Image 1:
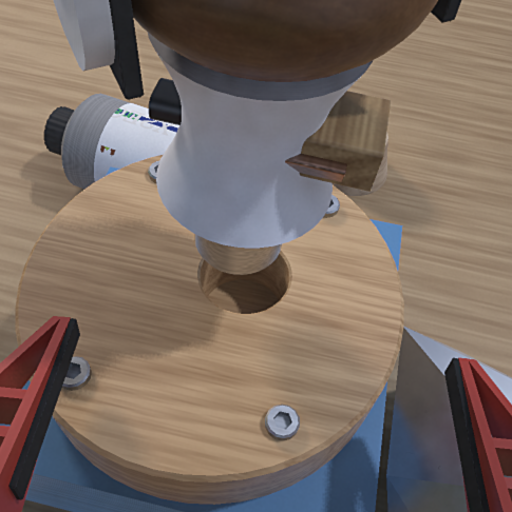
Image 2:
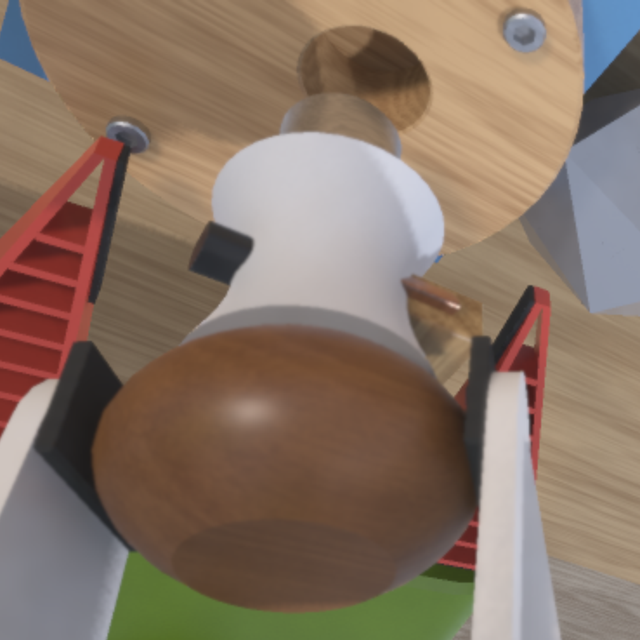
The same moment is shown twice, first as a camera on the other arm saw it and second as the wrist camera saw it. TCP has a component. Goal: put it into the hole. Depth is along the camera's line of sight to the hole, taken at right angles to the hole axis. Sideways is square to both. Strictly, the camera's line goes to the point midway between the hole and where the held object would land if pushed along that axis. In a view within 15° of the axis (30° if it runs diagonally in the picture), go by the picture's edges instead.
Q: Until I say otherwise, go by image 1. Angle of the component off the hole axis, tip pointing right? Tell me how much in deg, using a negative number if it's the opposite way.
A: -2.6
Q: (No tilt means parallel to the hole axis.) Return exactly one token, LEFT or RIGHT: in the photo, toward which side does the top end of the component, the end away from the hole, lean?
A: RIGHT
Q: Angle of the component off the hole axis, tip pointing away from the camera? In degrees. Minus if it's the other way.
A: -1.4
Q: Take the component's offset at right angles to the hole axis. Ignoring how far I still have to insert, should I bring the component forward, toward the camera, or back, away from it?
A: I should bring it back.
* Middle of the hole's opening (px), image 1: (244, 273)
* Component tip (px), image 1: (238, 240)
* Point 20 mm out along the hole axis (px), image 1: (248, 217)
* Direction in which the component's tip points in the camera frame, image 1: [-0.09, 0.58, 0.81]
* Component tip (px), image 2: (342, 139)
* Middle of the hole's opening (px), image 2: (365, 85)
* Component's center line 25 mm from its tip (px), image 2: (327, 257)
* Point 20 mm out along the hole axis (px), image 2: (349, 168)
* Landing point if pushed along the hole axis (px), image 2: (353, 85)
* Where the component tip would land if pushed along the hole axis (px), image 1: (236, 276)
